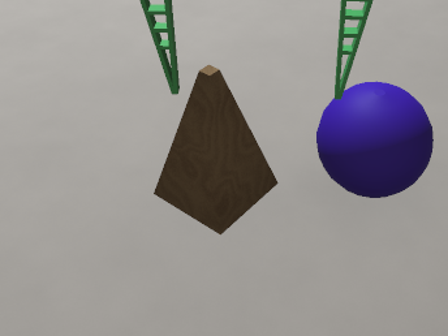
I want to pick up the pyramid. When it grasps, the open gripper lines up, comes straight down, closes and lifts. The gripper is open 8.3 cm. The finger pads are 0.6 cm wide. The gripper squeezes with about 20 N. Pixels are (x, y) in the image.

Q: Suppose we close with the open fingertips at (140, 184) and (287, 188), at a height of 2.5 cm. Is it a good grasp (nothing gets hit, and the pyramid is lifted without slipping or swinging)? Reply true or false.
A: false
